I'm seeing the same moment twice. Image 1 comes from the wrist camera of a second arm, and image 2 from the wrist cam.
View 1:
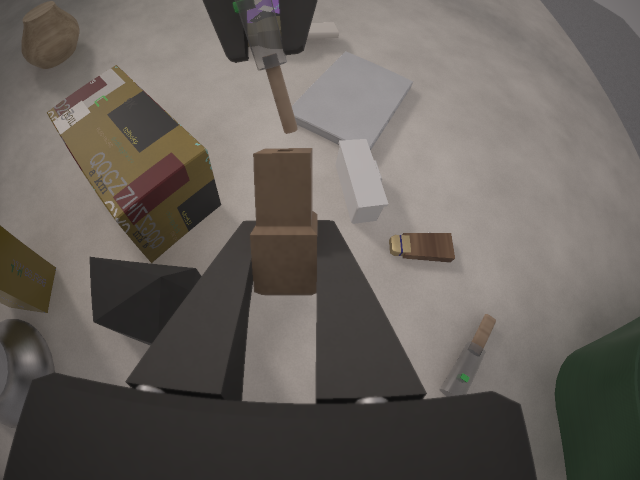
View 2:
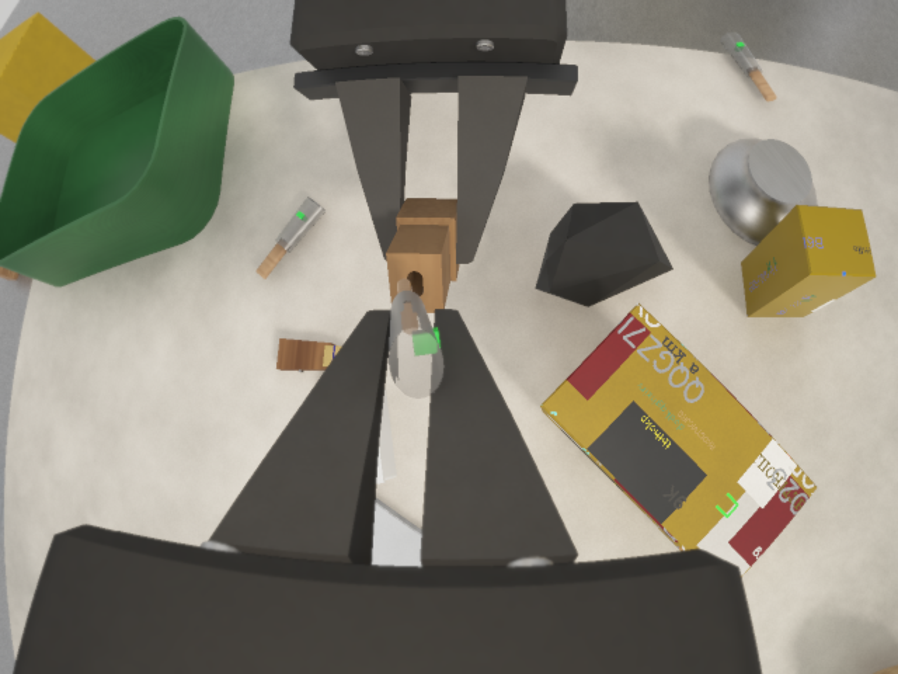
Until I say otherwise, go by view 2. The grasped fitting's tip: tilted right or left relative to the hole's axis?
left
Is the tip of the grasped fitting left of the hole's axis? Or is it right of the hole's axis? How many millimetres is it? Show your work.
Tip at (404, 292), hole at (415, 284)
Gap along the axis ≈ 5.6 mm
Pushed straight in, it lands at (408, 281)
Its miss has a component of 7.1 px left
Scale that way ≈ 3.79 px/mm
Offset = 7.1 / 3.79 = 1.9 mm
So: left, 1.9 mm
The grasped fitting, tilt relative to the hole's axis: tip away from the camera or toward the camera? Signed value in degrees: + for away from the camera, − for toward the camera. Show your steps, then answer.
Tip at (404, 292)
30 mm back along its center line: (411, 333)
If it were straight, that would be at (378, 367)
The difference has a component of 36.4 px toward the camera
At about 3.83 px/mm, that's 36.4 / 3.83 = 9.5 mm
Its back end leans asin(9.5 / 30) = 18° that way, so its tip points away from the camera
So: 18
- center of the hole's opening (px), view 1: (285, 150)
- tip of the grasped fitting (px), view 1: (290, 129)
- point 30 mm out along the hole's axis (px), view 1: (284, 42)
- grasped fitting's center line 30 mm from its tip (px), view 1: (259, 21)
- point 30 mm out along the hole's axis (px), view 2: (392, 353)
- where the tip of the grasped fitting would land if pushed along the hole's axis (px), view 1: (291, 150)
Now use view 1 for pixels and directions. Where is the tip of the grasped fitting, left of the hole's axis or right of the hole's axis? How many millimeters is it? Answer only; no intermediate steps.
right, 1.6 mm
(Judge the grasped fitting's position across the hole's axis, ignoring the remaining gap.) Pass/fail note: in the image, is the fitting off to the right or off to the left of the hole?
Off to the right
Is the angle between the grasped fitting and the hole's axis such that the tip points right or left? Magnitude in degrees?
right, 15°
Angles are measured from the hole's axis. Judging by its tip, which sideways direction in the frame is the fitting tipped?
Right
